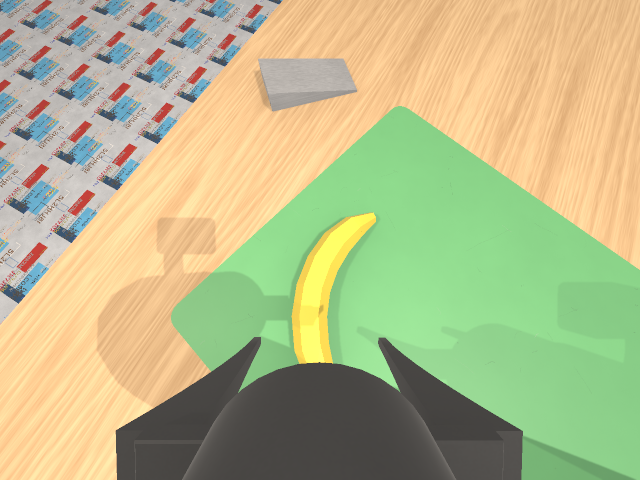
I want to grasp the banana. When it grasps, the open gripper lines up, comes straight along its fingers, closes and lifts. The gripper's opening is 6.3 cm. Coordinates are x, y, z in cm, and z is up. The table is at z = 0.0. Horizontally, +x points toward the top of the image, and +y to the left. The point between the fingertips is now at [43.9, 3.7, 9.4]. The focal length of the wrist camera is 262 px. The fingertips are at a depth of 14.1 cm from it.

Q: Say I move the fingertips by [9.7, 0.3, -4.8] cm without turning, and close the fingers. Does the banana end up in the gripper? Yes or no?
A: No
